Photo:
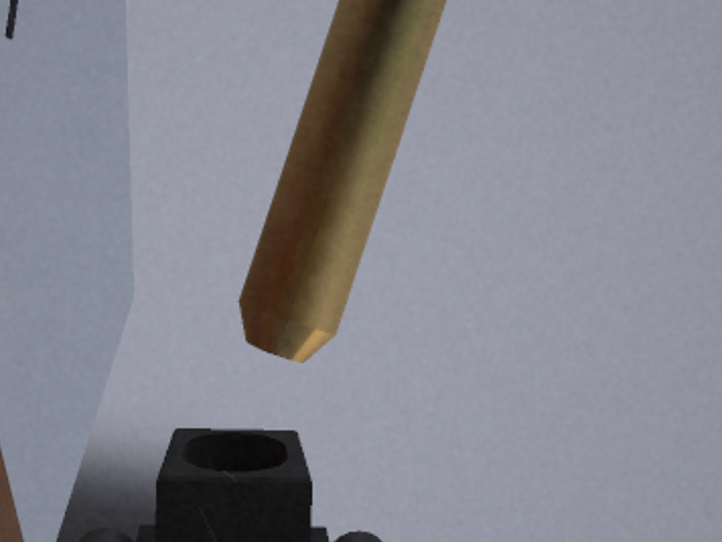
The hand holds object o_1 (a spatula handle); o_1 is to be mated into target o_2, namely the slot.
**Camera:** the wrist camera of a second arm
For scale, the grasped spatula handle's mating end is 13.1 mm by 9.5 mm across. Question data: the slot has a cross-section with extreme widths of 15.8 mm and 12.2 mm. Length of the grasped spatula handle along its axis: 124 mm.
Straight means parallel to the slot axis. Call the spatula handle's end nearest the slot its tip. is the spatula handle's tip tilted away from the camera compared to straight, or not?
no
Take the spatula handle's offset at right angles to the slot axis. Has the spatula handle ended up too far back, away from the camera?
No
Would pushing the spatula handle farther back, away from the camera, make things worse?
No
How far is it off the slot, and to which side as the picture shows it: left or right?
4 mm to the right
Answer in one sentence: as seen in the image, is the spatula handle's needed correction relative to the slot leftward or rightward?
Its needed correction is leftward.
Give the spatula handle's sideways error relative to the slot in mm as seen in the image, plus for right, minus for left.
+4 mm
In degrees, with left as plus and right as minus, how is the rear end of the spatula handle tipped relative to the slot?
-17°
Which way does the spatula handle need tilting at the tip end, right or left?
Right
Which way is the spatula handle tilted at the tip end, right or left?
Left
